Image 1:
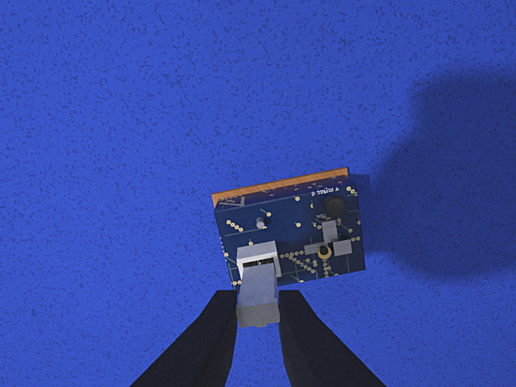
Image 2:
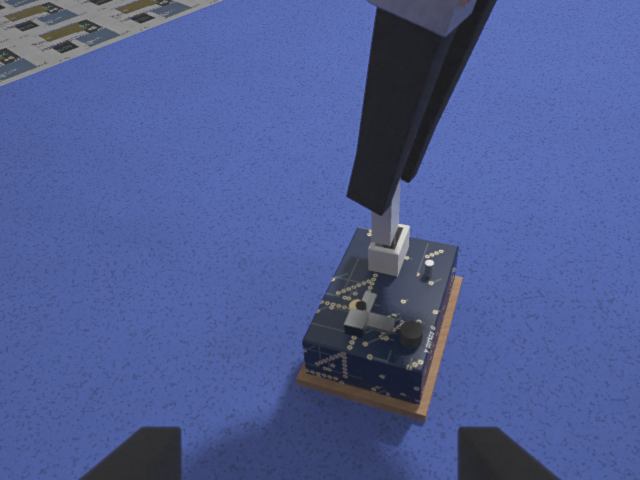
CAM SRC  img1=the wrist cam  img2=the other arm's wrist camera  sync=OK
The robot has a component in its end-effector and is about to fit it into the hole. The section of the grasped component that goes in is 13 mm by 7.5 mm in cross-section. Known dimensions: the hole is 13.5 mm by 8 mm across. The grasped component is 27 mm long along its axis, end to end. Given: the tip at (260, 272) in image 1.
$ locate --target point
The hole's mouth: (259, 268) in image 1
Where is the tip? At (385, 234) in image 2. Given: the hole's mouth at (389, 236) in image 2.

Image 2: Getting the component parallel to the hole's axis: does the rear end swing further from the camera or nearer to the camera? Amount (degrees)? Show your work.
If it were straight, the component would be seen about 48° from end-on
It's seen about 52° from end-on
Its rear end leans 52 - 48 = 4° further from the camera, so its tip points nearer to the camera
So: 4° nearer

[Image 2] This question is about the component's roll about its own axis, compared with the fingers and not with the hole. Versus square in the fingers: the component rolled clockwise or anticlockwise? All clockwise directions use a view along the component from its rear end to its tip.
Anticlockwise
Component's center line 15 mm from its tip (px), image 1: (259, 293)
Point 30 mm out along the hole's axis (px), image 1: (262, 314)
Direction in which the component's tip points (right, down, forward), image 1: [0.03, -0.27, 0.96]
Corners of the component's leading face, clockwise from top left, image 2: (380, 223), (398, 226), (390, 246), (371, 242)
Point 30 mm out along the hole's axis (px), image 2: (390, 173)
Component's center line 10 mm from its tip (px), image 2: (385, 213)
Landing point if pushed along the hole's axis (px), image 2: (385, 235)
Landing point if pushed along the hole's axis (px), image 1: (260, 272)
